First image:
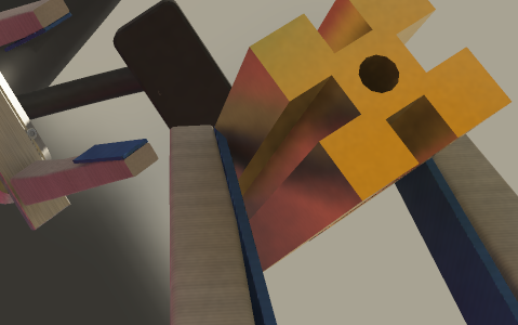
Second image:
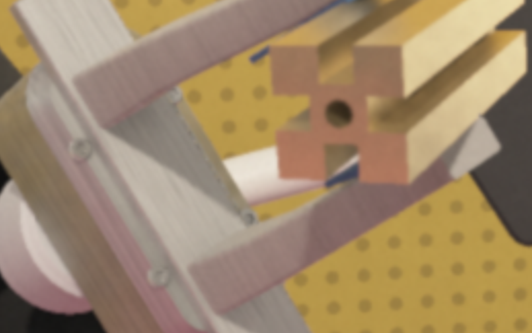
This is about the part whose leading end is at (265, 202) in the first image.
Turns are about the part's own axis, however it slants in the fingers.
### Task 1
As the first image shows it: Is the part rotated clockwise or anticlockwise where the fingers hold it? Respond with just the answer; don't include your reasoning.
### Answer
Anticlockwise
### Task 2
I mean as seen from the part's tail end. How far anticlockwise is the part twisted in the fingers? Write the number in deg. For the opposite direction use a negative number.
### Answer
29
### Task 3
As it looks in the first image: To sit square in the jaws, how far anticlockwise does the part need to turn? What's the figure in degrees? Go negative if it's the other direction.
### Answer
-29
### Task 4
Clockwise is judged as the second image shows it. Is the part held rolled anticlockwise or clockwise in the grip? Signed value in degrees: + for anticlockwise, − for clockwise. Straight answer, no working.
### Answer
-29
